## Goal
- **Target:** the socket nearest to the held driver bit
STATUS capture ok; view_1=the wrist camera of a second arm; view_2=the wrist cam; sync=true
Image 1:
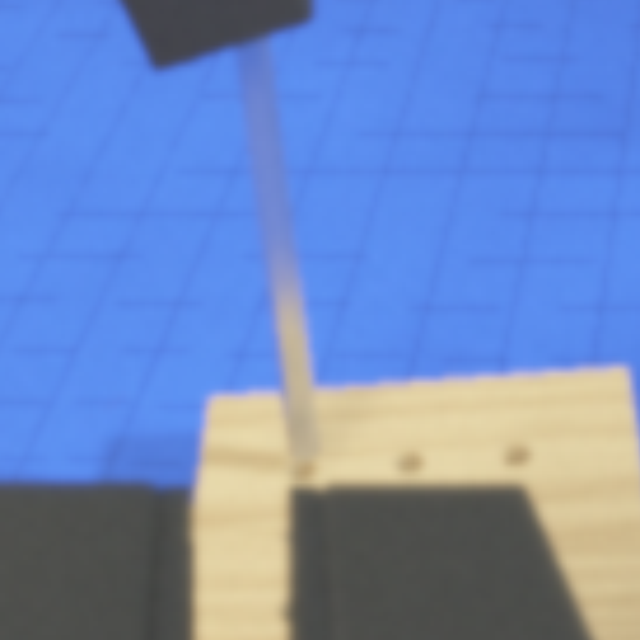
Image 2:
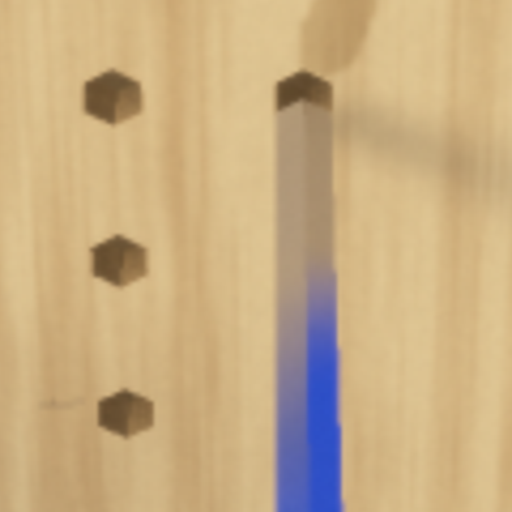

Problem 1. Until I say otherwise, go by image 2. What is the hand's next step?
It's lined up and straight, so push it straight in.
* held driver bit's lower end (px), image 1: (305, 454)
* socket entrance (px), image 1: (302, 469)
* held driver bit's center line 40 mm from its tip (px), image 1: (257, 82)
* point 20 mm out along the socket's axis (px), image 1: (277, 294)
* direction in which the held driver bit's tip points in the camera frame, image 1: [0.12, 0.90, 0.42]
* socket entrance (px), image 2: (303, 98)
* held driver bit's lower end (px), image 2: (303, 124)
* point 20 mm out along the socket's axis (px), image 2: (301, 332)
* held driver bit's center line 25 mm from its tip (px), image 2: (307, 440)
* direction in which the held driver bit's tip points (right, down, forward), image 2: [-0.01, -0.54, 0.84]
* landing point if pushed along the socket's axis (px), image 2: (303, 105)
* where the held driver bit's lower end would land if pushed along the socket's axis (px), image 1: (307, 469)
